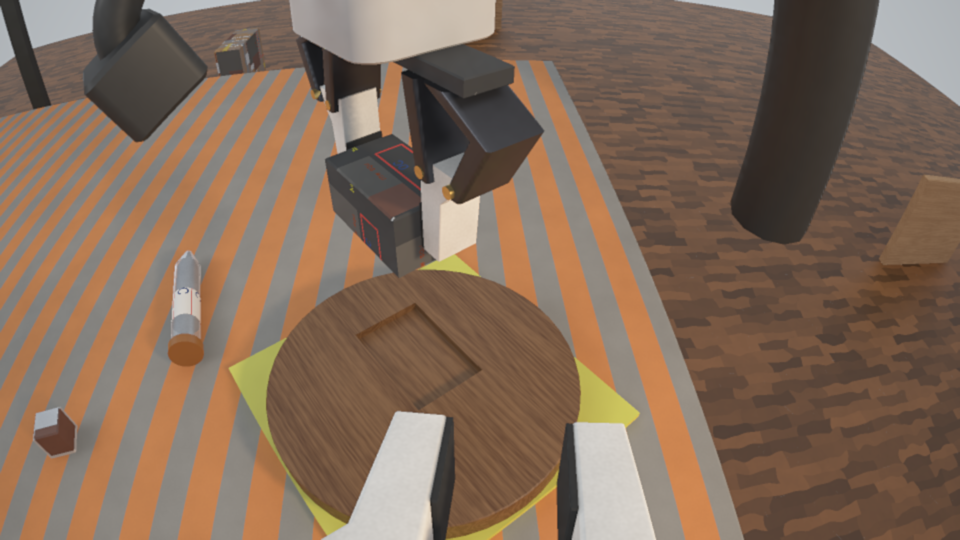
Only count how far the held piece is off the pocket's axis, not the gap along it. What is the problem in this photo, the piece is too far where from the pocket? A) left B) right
A
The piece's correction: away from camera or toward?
Away from the camera.
